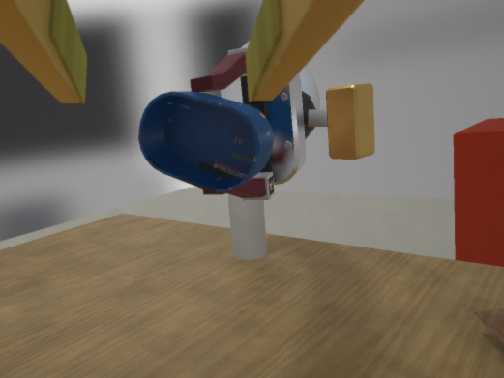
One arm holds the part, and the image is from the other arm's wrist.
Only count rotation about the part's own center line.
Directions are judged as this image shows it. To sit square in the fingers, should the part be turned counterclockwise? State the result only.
yes
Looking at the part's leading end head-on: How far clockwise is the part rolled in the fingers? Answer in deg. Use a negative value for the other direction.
23
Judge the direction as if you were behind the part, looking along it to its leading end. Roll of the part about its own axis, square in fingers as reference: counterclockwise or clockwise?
counterclockwise
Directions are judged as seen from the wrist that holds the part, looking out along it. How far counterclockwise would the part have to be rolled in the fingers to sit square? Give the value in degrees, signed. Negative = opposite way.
-23
